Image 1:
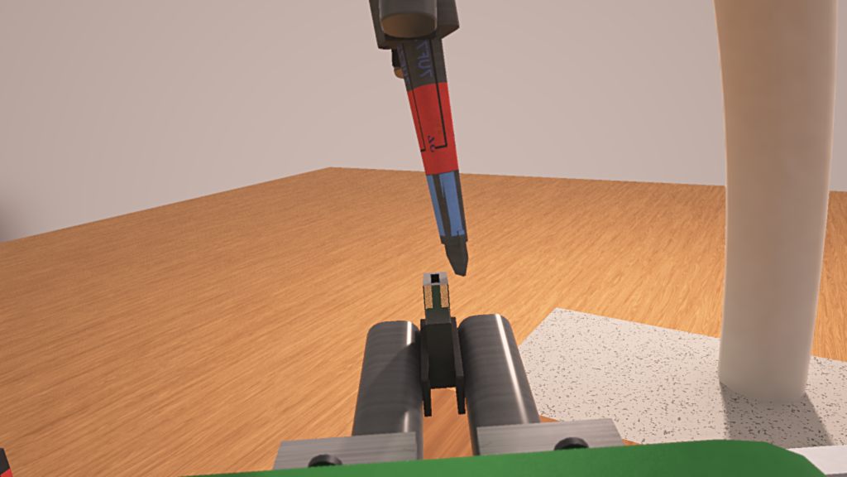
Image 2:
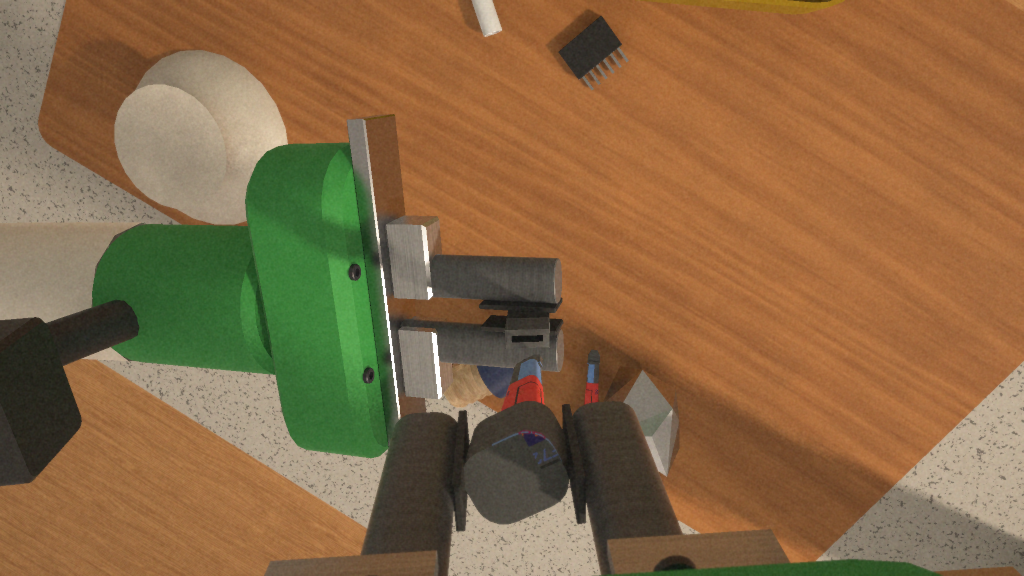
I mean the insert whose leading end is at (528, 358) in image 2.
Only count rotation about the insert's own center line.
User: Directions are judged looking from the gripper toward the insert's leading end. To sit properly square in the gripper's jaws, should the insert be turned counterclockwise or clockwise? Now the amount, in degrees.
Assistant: 25° clockwise
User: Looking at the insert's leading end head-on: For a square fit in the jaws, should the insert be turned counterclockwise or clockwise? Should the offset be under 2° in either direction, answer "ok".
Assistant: Counterclockwise
